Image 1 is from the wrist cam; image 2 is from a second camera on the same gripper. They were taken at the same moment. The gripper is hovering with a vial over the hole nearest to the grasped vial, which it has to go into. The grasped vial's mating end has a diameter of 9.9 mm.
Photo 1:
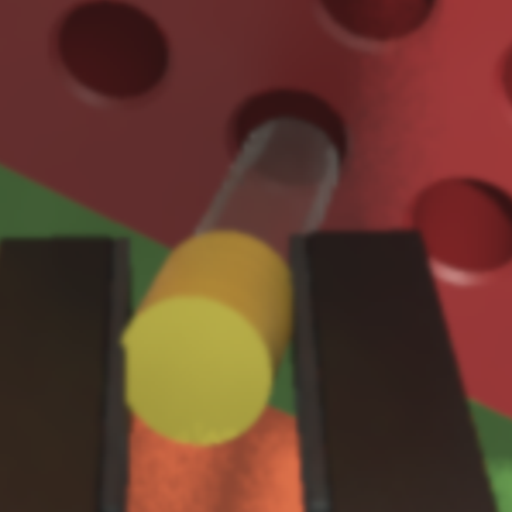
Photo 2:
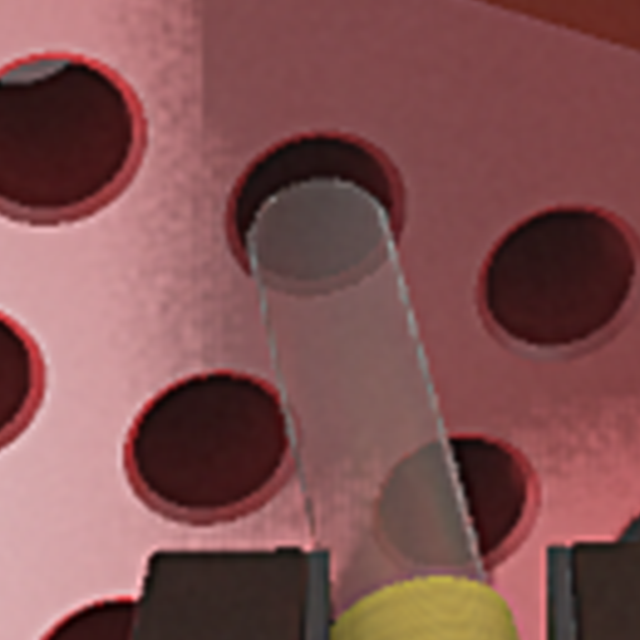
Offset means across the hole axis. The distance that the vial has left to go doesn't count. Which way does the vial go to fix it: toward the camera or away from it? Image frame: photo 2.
Away from the camera, 1 mm.

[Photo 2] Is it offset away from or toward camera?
Toward

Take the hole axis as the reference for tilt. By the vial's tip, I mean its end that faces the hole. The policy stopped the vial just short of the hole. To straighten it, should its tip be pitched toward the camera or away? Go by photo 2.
Its tip should be pitched away from the camera.

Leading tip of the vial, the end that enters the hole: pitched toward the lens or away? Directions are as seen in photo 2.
Toward the lens

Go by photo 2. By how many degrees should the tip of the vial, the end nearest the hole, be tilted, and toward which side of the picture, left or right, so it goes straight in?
6° to the left
